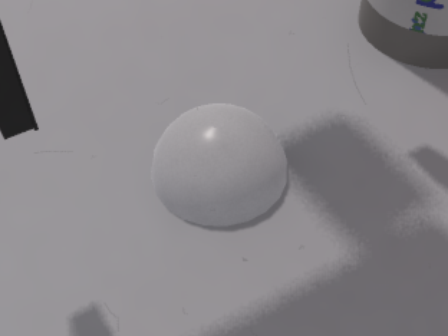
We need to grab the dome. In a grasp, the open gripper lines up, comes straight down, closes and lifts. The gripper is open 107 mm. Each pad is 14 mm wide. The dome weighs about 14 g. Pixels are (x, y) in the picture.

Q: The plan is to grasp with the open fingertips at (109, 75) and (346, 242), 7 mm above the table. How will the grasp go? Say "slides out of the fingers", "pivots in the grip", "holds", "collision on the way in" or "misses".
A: holds
